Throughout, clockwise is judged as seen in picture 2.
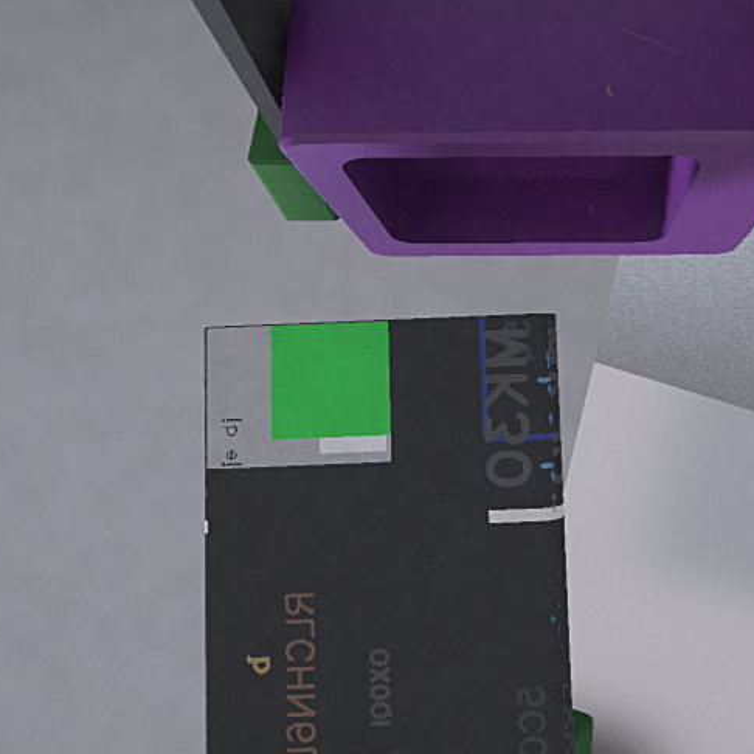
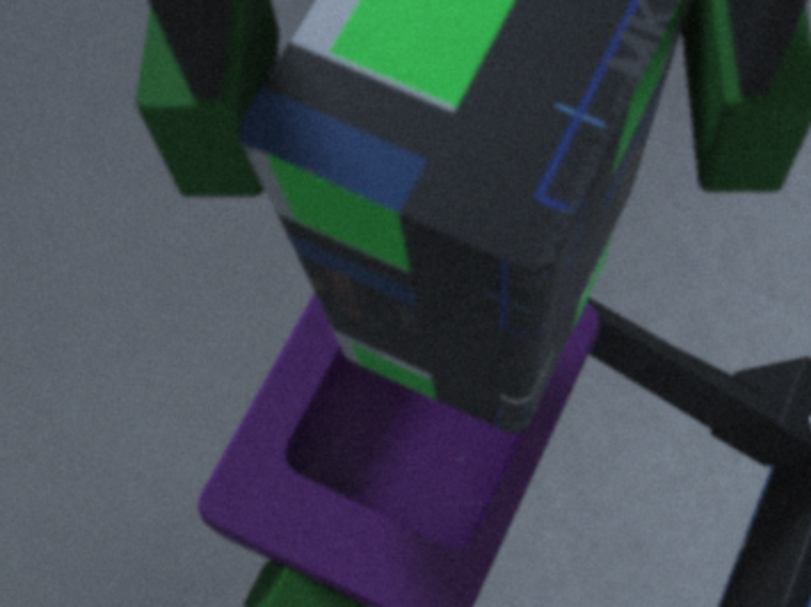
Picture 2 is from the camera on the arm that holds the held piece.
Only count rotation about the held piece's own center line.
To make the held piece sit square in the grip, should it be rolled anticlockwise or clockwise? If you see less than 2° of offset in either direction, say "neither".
anticlockwise
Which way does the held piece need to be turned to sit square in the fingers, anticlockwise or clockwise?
anticlockwise
